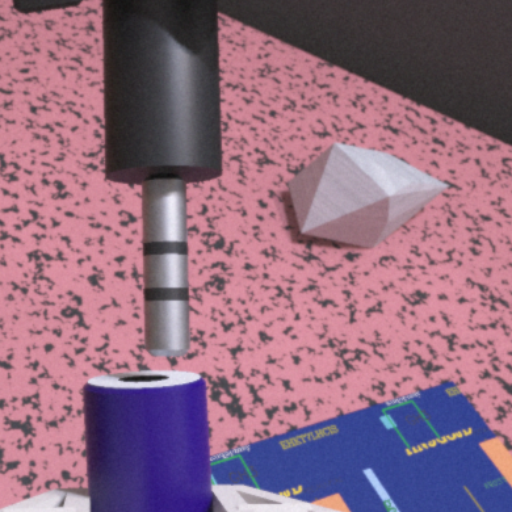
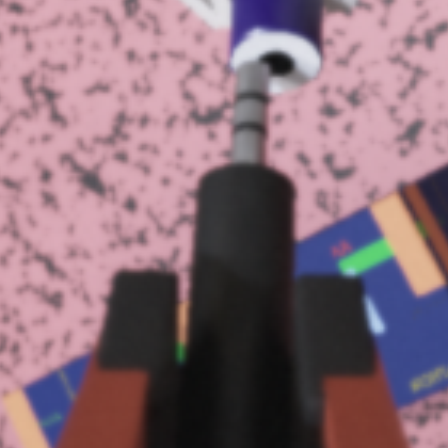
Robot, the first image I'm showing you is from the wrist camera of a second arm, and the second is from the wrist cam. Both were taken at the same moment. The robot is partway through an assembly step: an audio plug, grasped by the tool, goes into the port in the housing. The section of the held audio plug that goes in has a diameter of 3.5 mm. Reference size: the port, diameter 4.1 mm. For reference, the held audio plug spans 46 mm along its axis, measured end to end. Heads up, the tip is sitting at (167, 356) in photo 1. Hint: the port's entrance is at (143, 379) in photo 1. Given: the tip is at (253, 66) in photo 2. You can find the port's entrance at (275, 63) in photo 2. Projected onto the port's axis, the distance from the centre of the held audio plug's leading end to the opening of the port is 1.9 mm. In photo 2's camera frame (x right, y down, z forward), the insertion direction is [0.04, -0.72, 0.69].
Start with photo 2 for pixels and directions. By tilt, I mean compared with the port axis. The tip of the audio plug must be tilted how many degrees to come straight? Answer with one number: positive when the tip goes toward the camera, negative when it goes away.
-5°

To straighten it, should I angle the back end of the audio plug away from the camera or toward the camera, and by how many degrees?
Toward the camera, 5 degrees

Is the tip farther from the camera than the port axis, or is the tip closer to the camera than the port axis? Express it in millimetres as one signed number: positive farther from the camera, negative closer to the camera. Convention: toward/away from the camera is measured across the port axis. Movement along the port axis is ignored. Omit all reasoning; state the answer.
-1.5

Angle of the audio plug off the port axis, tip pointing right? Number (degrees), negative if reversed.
1

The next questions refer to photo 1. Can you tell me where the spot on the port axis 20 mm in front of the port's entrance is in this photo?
(130, 126)

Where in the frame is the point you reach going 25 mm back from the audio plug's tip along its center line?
(160, 39)

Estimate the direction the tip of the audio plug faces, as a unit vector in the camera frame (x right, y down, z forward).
[0.01, 0.99, -0.10]

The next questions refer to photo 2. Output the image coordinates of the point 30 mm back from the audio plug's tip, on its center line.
(237, 356)

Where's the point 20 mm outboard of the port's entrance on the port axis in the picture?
(273, 229)

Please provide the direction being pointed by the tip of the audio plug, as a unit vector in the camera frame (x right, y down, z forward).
[0.06, -0.78, 0.62]

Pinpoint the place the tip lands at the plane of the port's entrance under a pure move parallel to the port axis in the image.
(253, 52)

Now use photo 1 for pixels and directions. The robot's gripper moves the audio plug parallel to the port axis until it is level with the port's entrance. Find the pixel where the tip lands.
(169, 381)
